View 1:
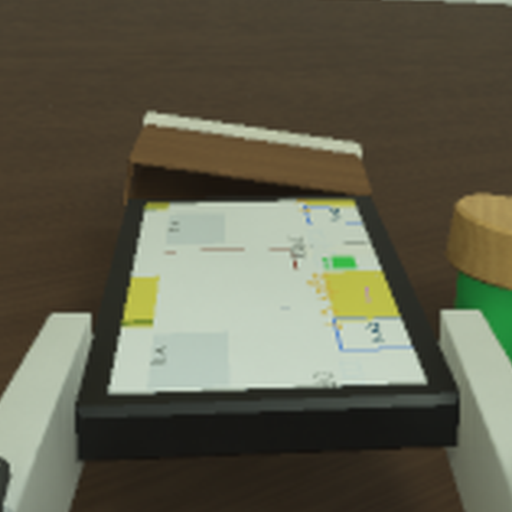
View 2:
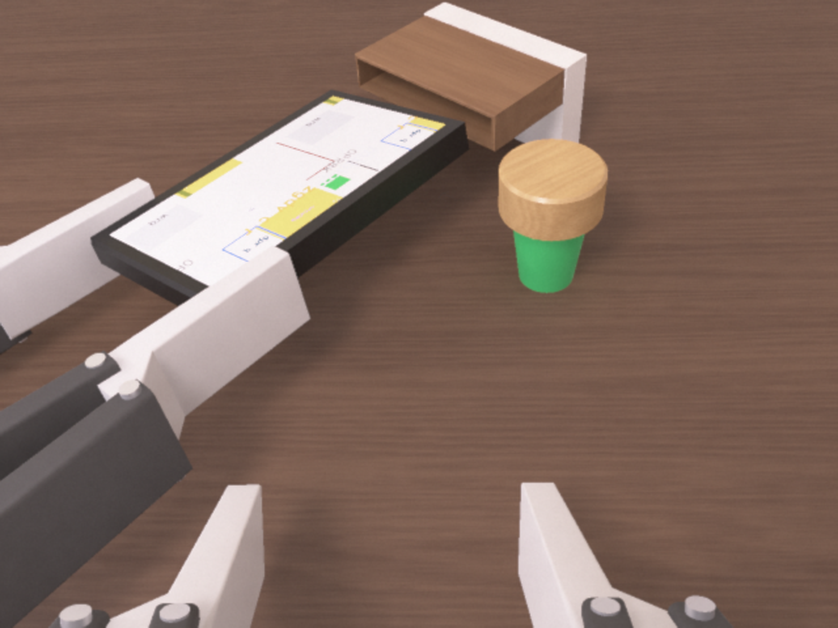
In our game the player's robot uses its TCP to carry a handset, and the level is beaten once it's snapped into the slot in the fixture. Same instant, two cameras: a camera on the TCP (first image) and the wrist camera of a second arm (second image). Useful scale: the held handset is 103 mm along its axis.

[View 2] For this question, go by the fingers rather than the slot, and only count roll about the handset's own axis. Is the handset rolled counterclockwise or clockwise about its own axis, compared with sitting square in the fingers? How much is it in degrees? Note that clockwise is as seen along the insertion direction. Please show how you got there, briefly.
Across its tip, its midline runs from (397, 106) to (401, 125)
Square in the fingers, that would run from (397, 106) to (401, 125)
So it's rolled about 0°
Answer: 0 degrees
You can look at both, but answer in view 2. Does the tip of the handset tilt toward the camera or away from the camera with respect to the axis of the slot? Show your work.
Tip at (399, 116)
50 mm back along its center line: (291, 189)
If it were straight, that would be at (285, 186)
The difference has a component of 2.7 px toward the camera
At about 1.45 px/mm, that's 2.7 / 1.45 = 1.9 mm
Its tail end leans asin(1.9 / 50) = 2° that way, so its tip points away from the camera
Answer: away
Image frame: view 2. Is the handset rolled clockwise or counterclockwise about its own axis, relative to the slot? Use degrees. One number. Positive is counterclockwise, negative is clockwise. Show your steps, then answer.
Across its tip, its midline runs from (397, 106) to (401, 125)
Matched to the slot, that would run from (398, 106) to (399, 125)
So it's rolled about 9° counterclockwise
Answer: +9
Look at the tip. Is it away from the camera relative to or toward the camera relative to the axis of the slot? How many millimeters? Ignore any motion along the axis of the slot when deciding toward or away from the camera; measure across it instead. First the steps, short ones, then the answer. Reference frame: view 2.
View 2: tip at (399, 116), slot at (421, 101)
View 1: tip at (250, 213), slot at (247, 199)
Let g be the gap along the axis, d the offset away from view 2's camera, and s the offset downward in view 2
s ≈ 0.4 mm
In view 2 it looks 9.0 mm out along the axis: 0.8 g + 0.6 d = 9.0
In view 1 it looks 0.8 mm across the axis (right is positive): -0.82 d + 0.57 s = 0.8
Solving: g = 11.8 mm, d = -0.7 mm
Answer: toward, 0.7 mm
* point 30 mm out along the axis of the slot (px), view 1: (245, 238)
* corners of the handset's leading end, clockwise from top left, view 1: (133, 202), (364, 198), (363, 224), (134, 229)
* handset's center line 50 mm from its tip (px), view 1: (257, 294)
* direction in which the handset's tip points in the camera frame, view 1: [-0.08, -0.24, 0.97]
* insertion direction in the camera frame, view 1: [-0.04, -0.23, 0.97]
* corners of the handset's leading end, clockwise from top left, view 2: (337, 91), (465, 123), (468, 143), (341, 110)
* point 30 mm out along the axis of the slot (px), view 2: (358, 139)
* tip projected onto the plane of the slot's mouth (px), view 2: (423, 101)
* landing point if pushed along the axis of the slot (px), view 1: (250, 199)
